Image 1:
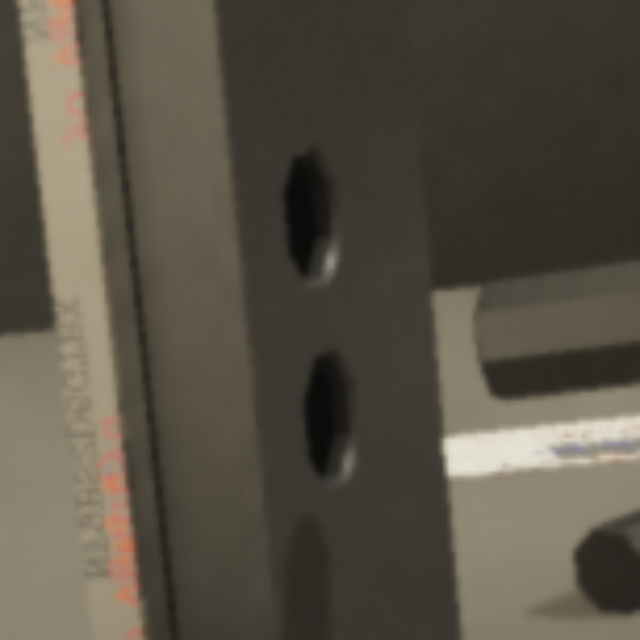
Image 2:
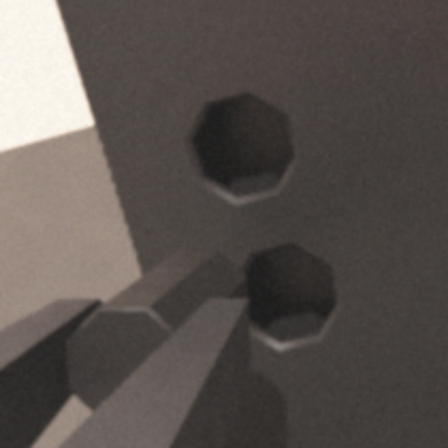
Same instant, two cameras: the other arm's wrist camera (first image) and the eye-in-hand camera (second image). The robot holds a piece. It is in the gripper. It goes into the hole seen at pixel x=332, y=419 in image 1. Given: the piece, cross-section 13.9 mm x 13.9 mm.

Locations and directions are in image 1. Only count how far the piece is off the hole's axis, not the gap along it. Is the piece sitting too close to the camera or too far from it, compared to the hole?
Too close
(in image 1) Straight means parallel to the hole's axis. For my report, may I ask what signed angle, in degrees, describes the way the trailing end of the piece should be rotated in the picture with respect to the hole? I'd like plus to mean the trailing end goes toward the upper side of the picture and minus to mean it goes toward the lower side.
-5°
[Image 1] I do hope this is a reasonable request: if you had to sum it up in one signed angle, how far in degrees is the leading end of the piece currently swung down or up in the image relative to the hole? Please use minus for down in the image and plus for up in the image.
-5°
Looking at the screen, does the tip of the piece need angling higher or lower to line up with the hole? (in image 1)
Higher
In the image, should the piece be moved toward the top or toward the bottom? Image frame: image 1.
Bottom
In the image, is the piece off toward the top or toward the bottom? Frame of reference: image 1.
Top
